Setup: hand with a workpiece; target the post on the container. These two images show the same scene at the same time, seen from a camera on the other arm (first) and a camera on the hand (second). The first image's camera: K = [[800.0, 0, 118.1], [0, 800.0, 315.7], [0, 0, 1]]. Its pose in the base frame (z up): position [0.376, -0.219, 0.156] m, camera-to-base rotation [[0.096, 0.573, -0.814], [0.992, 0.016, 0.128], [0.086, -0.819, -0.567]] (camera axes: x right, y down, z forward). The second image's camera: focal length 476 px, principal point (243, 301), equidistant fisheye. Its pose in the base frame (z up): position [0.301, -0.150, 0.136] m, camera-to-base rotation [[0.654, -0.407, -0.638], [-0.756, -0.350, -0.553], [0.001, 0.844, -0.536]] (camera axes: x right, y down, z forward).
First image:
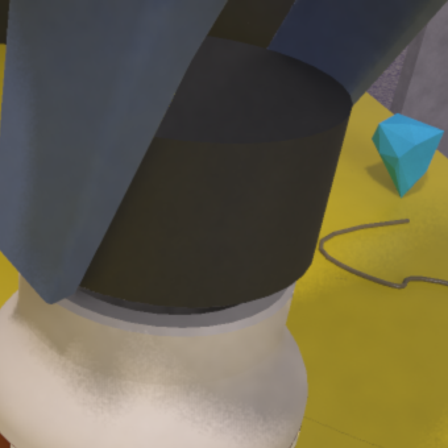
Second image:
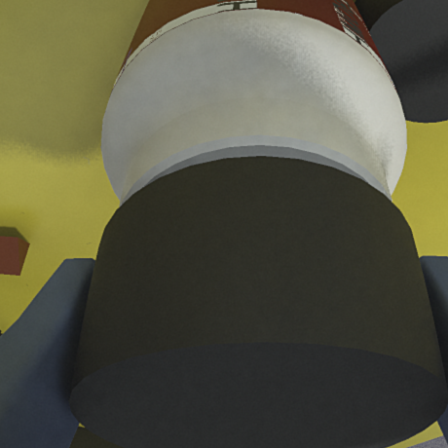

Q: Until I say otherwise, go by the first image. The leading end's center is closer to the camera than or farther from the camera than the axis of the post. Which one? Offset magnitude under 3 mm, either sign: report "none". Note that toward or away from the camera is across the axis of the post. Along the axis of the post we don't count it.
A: none
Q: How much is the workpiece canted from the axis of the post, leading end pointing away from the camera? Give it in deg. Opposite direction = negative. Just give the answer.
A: 0
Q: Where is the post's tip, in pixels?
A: (158, 250)
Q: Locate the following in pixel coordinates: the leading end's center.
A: (162, 224)
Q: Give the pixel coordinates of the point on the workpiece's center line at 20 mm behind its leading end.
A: (176, 113)
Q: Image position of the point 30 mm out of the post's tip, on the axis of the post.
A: (180, 84)
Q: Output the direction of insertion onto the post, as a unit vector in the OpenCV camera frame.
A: [-0.09, 0.82, 0.57]
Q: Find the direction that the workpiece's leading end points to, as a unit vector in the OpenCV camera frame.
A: [-0.09, 0.82, 0.56]
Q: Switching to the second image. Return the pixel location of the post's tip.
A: (256, 252)
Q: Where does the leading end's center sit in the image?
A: (257, 276)
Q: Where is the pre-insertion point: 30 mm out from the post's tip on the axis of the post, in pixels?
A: (260, 420)
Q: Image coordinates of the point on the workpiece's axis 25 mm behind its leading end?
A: (259, 421)
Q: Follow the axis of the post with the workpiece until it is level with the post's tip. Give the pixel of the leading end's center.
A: (256, 252)
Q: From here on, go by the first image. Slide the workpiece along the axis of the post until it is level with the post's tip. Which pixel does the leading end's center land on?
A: (158, 250)
